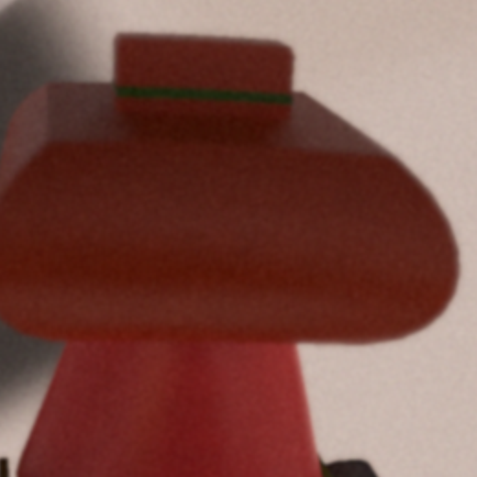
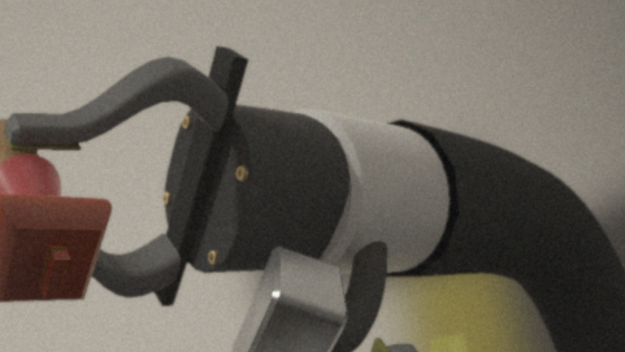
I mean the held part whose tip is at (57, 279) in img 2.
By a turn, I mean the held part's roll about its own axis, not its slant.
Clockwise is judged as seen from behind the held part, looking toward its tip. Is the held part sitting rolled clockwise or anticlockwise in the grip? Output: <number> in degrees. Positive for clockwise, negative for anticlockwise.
-4

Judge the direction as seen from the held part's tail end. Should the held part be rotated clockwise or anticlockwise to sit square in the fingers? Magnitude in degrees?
4 deg clockwise

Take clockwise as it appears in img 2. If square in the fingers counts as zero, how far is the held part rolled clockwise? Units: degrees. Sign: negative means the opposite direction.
+4

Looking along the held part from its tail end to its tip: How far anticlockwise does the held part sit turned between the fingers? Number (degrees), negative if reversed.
+4
